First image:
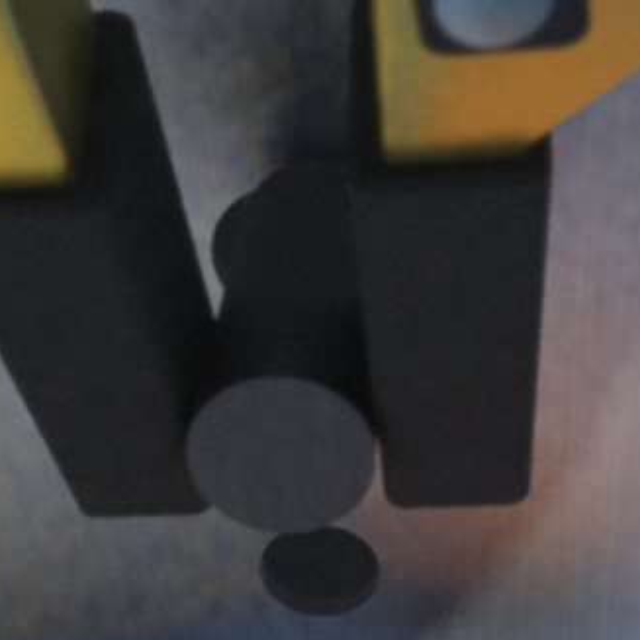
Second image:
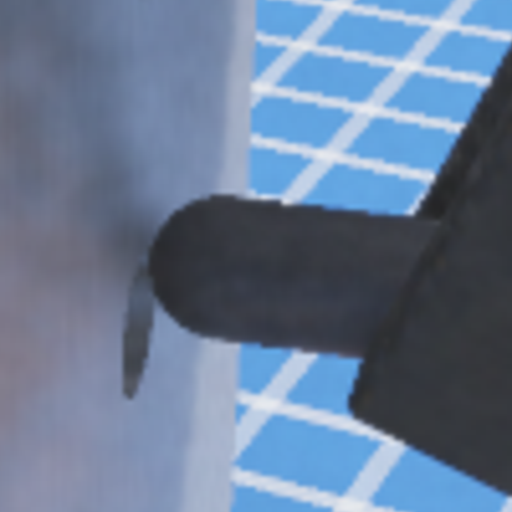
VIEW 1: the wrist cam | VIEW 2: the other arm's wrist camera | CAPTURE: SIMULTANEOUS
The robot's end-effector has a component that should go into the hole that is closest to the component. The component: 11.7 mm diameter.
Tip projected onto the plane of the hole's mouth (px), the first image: [316, 205]
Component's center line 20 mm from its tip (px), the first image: [299, 327]
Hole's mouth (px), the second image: [139, 323]
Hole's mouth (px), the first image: [283, 255]
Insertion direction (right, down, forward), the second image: [-0.93, -0.12, 0.34]
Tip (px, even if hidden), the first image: [316, 206]
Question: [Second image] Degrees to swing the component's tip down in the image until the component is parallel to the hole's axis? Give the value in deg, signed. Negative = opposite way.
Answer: -1
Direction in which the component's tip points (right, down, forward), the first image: [0.07, -0.65, 0.76]
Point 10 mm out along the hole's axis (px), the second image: [264, 341]
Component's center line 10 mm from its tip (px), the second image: [276, 274]
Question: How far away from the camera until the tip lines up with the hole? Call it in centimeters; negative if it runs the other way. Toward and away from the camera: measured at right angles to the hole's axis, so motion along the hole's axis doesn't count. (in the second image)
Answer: -0.07
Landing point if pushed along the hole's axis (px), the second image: [150, 258]
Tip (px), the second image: [151, 258]
